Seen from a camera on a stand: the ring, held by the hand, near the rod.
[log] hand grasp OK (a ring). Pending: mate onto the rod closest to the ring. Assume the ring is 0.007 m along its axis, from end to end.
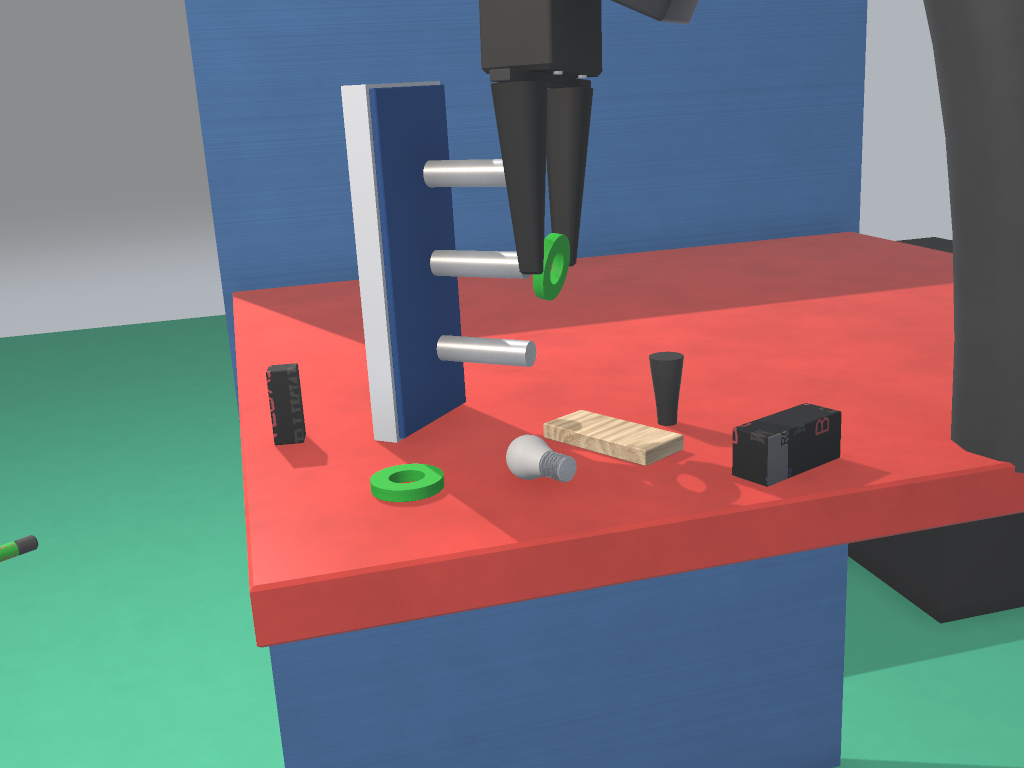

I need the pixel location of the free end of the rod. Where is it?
(526, 265)

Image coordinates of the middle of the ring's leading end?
(546, 265)

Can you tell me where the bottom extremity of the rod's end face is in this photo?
(525, 278)

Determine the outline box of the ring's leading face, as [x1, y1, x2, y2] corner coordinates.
[532, 232, 559, 298]

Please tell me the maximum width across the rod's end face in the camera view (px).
27

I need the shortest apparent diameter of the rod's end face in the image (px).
12

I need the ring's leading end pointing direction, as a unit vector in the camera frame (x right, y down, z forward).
[-0.90, -0.24, 0.36]

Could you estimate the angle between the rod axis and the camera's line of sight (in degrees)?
64

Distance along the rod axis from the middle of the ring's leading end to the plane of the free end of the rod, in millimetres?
15.0 mm

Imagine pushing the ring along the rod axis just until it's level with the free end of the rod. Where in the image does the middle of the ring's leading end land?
(523, 265)

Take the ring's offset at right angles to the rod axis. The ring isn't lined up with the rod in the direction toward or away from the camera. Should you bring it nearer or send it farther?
Farther

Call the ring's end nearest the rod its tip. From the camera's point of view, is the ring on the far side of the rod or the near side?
The near side

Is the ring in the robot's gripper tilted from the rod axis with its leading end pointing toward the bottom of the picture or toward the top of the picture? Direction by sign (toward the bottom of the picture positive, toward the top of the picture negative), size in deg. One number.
-10

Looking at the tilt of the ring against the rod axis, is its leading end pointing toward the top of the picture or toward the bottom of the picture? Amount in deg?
10° up

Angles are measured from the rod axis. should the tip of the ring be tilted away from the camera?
yes

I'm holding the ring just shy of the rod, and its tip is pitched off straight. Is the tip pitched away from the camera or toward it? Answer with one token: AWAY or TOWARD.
TOWARD
